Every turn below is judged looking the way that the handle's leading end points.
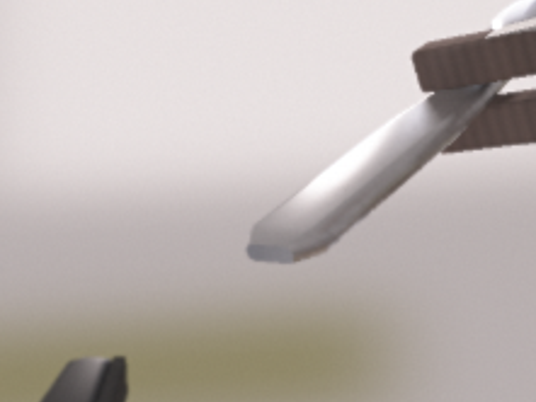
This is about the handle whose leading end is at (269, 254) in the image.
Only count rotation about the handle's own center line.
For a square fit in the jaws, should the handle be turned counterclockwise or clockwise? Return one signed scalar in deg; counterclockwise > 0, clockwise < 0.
-9
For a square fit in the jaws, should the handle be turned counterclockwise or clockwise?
clockwise
